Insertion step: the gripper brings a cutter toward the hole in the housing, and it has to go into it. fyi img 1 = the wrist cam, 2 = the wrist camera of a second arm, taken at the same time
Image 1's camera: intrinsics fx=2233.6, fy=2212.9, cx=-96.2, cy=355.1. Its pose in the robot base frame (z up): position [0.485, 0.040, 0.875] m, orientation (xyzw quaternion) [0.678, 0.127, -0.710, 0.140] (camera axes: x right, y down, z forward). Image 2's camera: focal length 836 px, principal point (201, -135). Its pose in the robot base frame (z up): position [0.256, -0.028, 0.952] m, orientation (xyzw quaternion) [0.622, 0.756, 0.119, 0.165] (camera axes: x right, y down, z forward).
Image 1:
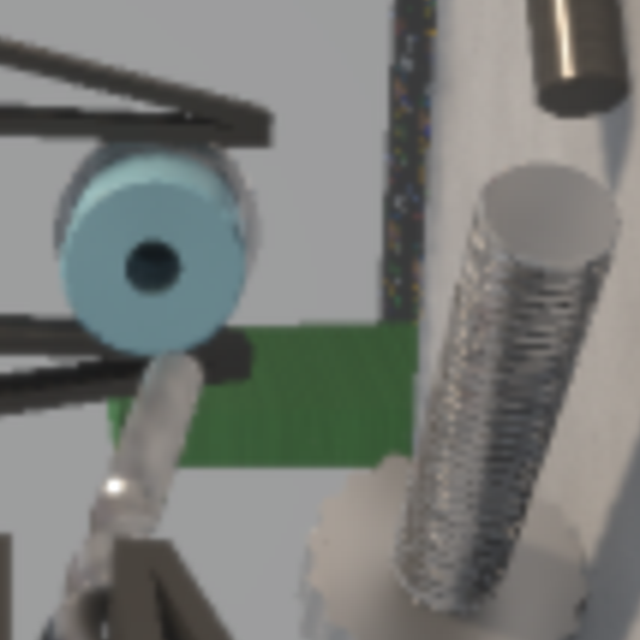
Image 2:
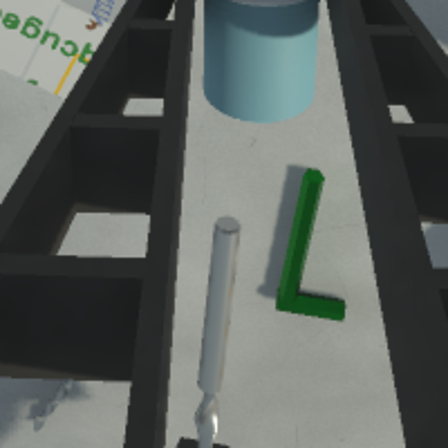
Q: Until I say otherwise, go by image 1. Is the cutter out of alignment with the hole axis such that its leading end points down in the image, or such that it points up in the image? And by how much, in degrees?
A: 4.0 deg up
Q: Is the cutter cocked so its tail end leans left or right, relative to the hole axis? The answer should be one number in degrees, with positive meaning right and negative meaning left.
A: -5.0
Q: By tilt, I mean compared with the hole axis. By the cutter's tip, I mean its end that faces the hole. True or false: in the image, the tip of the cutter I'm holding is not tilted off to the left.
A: True
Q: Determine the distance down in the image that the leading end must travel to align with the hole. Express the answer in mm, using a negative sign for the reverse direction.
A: -3
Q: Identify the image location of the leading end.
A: (174, 376)
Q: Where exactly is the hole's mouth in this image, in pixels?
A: (152, 267)
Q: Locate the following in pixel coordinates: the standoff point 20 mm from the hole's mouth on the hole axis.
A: (147, 317)
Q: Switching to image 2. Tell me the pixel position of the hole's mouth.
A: (258, 91)
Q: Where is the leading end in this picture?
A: (227, 223)
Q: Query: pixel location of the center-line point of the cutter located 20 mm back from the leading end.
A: (214, 343)
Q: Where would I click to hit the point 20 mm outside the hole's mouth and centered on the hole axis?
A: (253, 219)
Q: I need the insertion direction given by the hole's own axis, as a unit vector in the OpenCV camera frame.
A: [0.01, -0.95, -0.31]
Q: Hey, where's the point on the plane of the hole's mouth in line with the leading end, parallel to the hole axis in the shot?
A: (231, 81)
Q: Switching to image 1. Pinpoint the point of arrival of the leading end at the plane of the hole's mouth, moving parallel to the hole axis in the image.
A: (176, 313)
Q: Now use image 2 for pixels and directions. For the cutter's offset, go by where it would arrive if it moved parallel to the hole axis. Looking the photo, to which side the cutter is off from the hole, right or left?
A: Left
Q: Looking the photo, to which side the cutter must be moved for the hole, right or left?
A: Right
